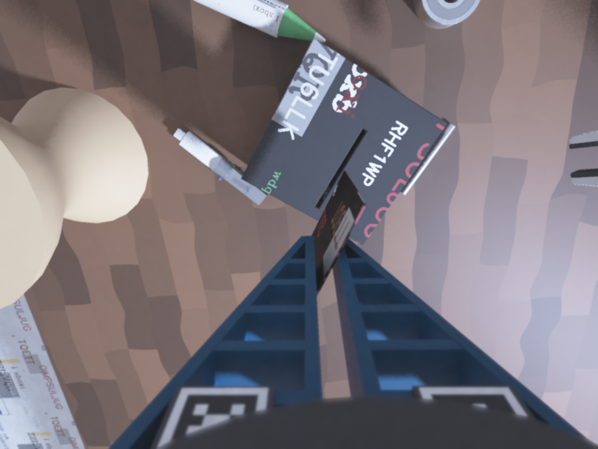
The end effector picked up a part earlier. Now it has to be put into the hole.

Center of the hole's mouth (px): [339, 170]
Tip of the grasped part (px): [322, 215]
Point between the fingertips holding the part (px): [323, 252]
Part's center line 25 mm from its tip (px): [323, 227]

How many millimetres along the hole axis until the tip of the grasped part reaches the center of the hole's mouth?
Hard to tell from nearly end-on: about 11 to 35 mm. A look from the side would help.
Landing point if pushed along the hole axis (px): [320, 198]

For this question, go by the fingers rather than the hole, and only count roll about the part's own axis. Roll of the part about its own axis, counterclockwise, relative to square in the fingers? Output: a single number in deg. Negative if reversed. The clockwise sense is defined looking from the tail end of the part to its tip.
-26

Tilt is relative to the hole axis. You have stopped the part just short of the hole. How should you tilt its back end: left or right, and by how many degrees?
Right, 2°

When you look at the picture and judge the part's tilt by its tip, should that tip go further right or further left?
The tip should go further left.

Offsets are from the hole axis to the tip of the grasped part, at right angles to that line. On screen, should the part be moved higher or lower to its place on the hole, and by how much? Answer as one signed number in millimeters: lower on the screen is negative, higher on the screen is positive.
+18.3 mm

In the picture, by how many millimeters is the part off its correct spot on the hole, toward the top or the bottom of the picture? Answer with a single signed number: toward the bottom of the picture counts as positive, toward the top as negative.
+18.3 mm

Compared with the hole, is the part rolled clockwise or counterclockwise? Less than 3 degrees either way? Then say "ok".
Counterclockwise

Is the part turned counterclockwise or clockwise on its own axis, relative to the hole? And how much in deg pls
5 degrees counterclockwise

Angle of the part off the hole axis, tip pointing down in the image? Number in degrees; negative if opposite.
6
